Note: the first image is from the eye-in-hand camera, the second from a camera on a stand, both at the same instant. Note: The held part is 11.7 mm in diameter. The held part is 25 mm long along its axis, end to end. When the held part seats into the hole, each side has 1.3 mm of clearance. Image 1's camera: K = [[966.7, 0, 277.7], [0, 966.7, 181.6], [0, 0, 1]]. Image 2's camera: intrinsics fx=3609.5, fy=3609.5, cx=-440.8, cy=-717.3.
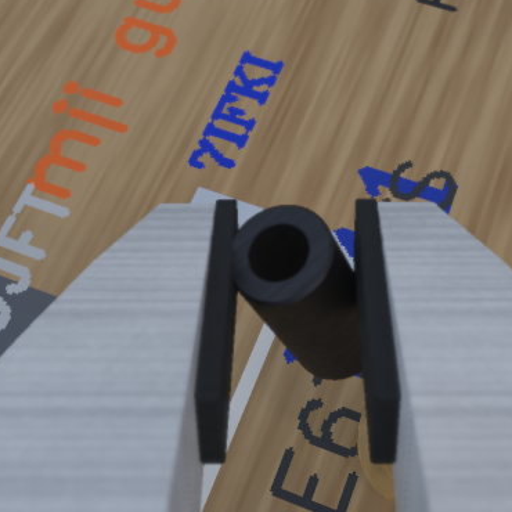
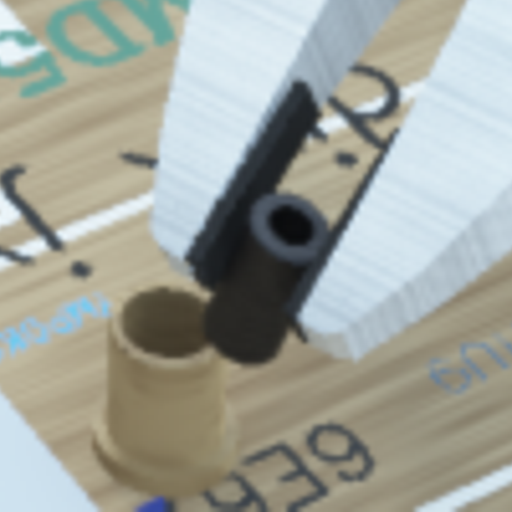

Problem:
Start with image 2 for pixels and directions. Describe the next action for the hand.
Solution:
Tilt the held part's top 14 deg left and 9 deg away from the camera, pivoting on its bottom. Move the held part 10 mm left and 11 mm away from the camera. Then guide it straight in.
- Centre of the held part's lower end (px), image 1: [337, 335]
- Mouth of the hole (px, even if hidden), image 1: [447, 395]
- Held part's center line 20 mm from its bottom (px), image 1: [291, 270]
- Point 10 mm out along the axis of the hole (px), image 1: [457, 370]
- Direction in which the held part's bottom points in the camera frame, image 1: [0.30, 0.48, 0.83]
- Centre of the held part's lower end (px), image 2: [241, 330]
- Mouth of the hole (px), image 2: [168, 322]
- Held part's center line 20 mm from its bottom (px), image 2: [281, 245]
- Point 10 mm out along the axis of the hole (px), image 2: [170, 271]
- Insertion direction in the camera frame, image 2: [0.05, 0.88, 0.47]
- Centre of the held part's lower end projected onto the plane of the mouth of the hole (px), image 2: [239, 387]
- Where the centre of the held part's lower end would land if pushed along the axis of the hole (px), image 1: [334, 364]
